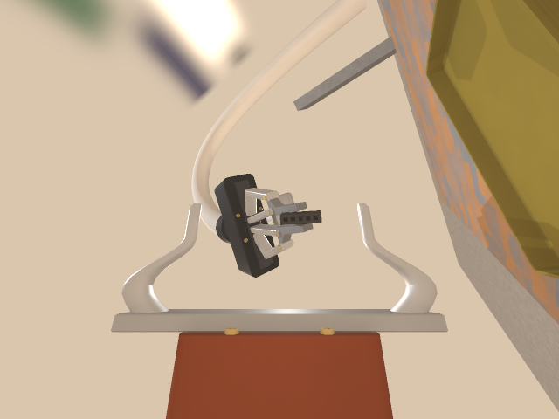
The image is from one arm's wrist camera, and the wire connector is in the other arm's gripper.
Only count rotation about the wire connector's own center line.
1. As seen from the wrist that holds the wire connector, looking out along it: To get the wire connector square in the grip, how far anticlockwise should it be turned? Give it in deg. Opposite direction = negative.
-13
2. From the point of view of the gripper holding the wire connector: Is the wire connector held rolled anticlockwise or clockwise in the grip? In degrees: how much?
anticlockwise, 13°
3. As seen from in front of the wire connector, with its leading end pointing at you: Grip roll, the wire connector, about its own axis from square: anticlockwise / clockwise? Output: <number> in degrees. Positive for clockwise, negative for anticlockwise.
13
